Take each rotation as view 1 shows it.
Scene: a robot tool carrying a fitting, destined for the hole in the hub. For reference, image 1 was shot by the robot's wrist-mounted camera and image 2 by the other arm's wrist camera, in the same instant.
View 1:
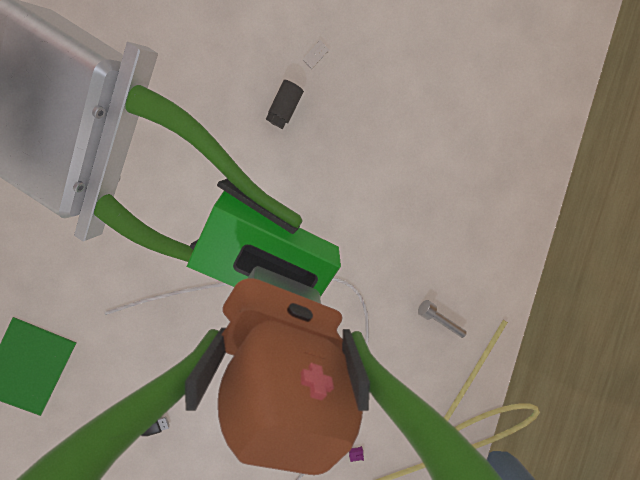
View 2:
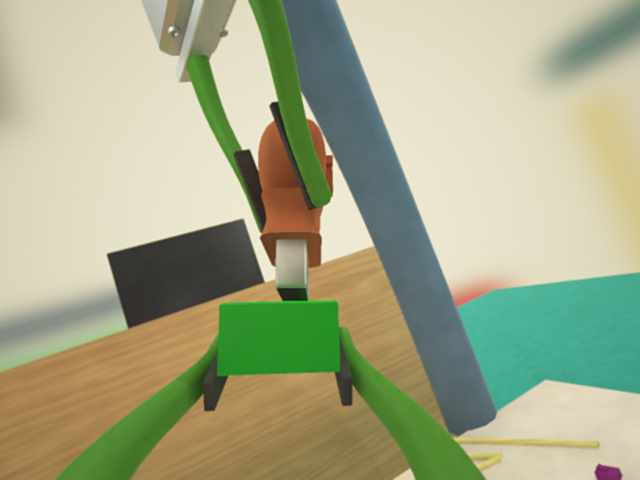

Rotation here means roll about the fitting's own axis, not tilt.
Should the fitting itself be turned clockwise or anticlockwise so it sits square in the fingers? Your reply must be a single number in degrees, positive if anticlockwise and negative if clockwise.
30
